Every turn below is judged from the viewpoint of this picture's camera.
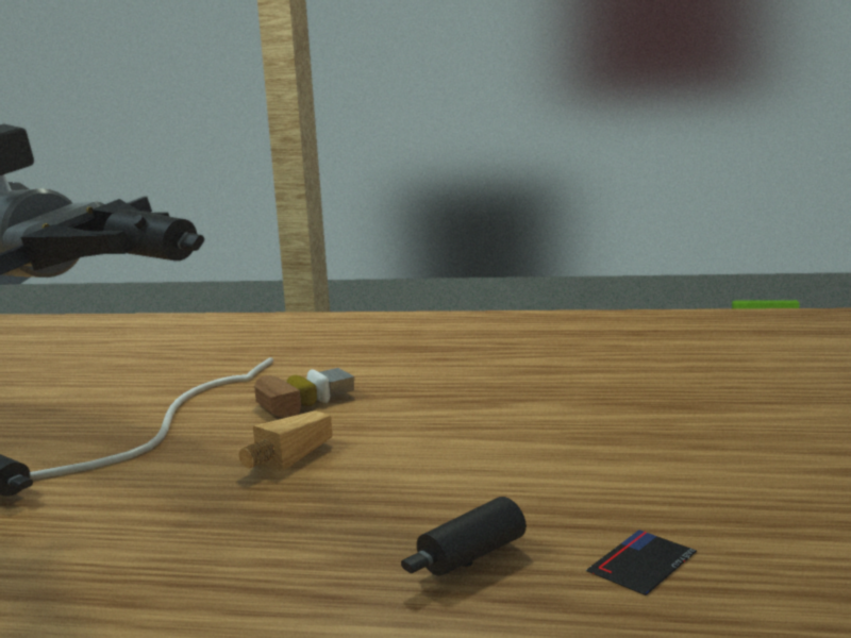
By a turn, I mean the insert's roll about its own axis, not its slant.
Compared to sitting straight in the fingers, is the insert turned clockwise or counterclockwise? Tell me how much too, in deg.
Counterclockwise, 31°

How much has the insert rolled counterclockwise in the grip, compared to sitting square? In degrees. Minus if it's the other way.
31

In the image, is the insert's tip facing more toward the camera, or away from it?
Toward
